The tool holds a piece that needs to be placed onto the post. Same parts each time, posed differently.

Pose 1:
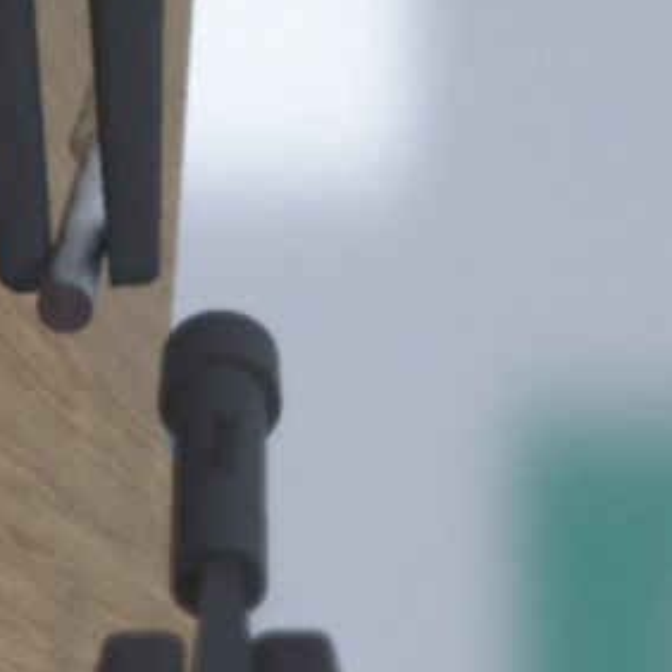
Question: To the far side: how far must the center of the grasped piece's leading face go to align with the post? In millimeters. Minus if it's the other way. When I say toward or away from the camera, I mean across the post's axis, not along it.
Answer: -0.4

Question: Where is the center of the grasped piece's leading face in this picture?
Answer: [220, 359]

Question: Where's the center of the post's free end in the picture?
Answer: [64, 308]

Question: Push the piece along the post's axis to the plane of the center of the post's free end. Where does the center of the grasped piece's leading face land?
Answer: [219, 330]

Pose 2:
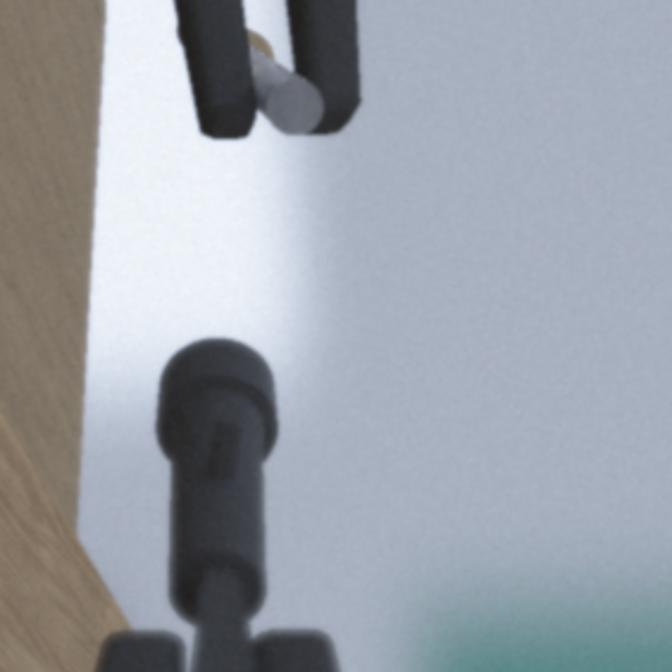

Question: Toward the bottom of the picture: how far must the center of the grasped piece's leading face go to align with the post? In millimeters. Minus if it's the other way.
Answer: -26.4

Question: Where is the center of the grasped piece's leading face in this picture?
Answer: [216, 387]

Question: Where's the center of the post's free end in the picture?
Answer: [294, 107]

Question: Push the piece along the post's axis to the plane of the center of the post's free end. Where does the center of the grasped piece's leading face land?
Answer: [207, 352]

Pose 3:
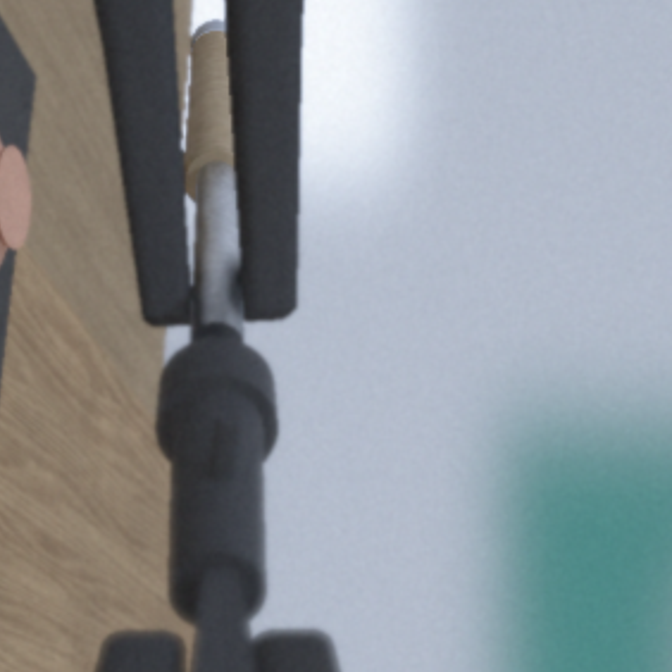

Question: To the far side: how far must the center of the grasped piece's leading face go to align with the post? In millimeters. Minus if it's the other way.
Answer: 0.0

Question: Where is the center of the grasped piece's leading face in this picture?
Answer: [216, 387]

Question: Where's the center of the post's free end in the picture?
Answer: [216, 346]

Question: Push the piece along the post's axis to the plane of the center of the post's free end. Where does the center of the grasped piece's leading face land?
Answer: [216, 346]

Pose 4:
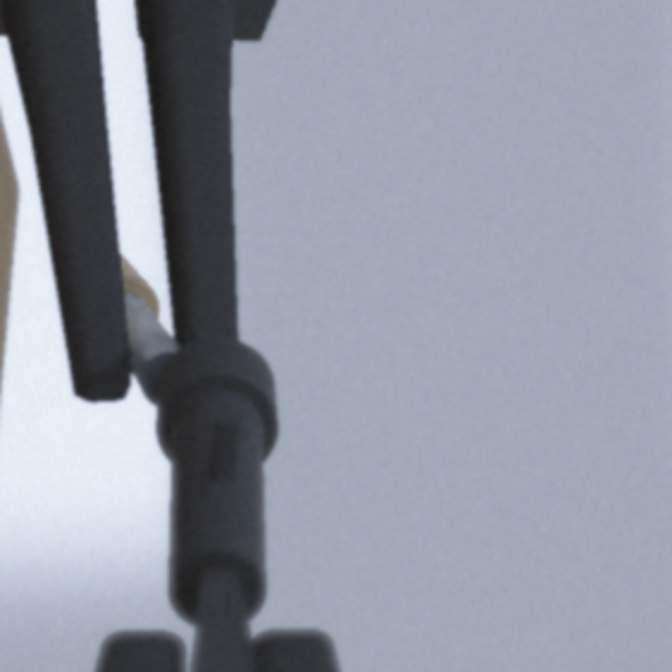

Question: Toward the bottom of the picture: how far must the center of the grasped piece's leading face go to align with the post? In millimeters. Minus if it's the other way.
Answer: -0.5

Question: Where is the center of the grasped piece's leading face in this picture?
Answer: [216, 387]

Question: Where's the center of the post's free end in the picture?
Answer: [168, 380]

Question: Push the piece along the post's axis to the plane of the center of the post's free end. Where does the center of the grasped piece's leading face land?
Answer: [214, 384]

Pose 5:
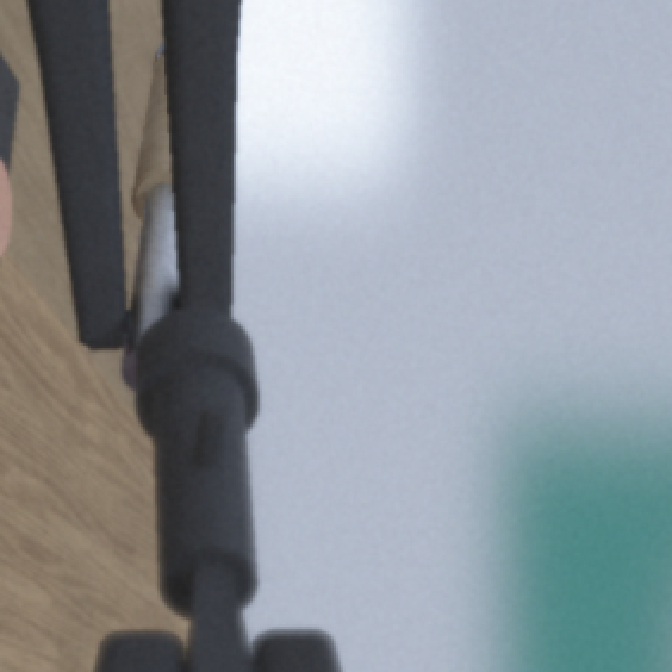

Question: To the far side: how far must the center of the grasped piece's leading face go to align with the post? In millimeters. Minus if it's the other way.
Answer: 7.8

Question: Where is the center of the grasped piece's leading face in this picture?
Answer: [195, 357]

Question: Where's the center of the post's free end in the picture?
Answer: [147, 371]

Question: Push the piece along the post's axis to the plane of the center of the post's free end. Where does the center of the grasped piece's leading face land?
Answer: [196, 310]

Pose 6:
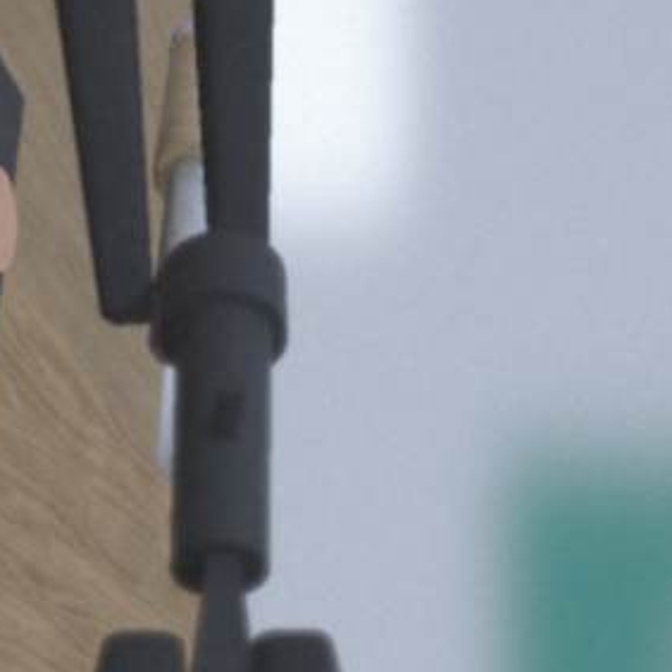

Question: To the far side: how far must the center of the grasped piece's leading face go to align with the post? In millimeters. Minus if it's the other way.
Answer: 7.9

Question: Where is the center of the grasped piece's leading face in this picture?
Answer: [224, 275]

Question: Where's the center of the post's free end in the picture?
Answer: [177, 340]

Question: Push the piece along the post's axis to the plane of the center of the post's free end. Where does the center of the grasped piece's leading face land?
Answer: [223, 267]

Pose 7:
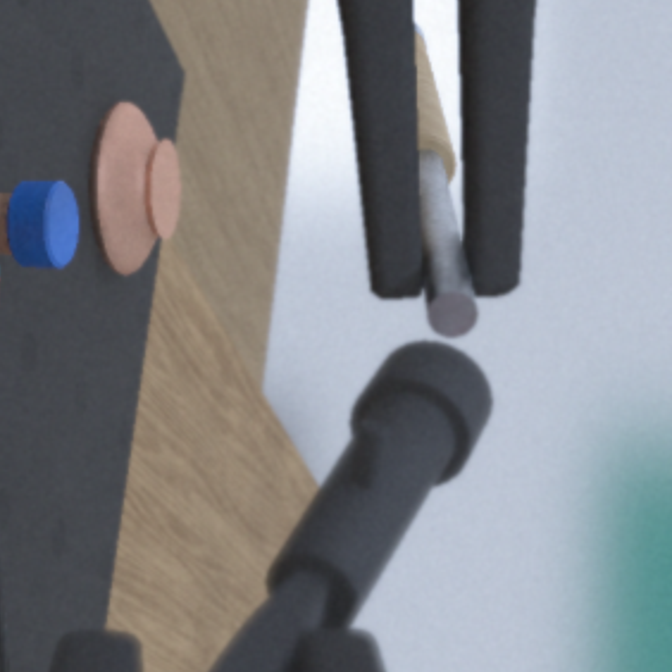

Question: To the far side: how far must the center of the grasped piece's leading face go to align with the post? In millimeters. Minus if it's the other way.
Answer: 3.6

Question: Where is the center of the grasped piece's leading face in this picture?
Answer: [434, 392]

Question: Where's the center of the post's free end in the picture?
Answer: [452, 315]

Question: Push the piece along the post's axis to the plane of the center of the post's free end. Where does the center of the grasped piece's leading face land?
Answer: [420, 292]
